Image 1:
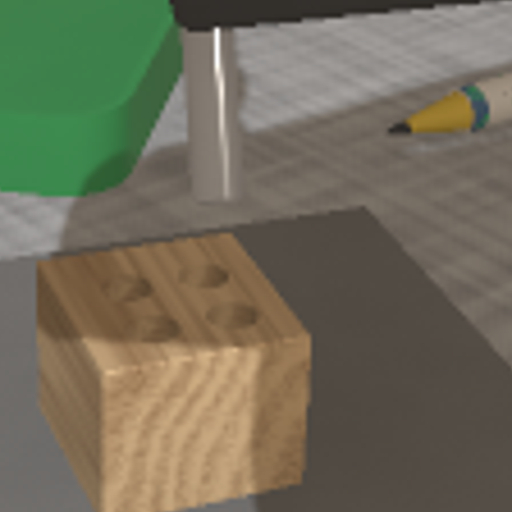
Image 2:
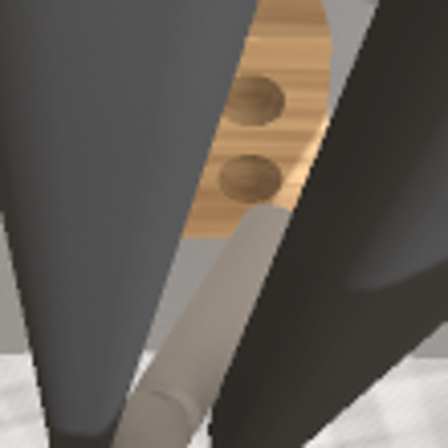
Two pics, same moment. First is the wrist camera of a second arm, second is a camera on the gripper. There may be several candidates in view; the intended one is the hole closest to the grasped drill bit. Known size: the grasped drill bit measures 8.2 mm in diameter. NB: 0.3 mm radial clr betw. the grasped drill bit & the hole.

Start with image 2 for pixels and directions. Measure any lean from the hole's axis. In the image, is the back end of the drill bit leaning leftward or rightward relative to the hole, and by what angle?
Leftward, 23°
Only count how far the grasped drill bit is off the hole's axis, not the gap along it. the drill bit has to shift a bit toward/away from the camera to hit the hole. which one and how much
toward, 4 mm
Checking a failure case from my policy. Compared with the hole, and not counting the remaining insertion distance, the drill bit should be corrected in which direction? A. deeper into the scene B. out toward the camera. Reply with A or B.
B
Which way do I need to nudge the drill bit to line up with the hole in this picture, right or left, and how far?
Left, 1 mm
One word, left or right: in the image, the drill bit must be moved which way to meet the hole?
left
